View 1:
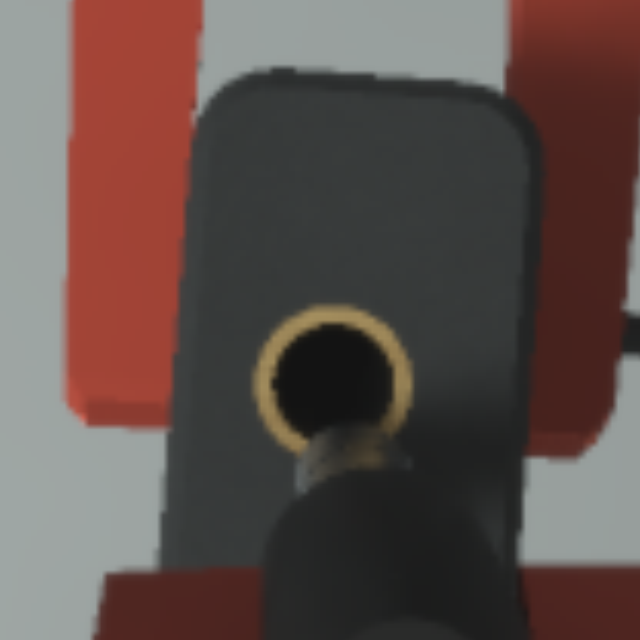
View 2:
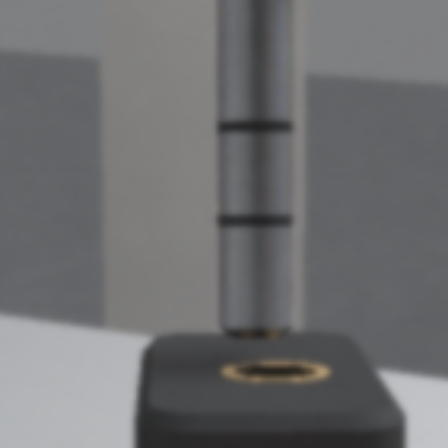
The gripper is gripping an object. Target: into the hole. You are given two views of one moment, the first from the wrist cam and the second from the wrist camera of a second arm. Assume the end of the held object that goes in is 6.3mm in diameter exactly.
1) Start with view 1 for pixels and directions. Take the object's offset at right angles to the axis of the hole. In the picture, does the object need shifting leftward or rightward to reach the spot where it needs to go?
It needs shifting leftward.
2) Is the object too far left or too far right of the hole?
right
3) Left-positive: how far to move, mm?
1 mm
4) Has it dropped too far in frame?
Yes
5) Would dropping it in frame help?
No
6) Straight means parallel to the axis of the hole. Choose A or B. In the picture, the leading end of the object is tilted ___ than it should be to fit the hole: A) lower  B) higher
B
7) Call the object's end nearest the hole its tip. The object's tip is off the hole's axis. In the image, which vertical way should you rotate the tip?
Down
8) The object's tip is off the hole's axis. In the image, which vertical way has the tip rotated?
Up
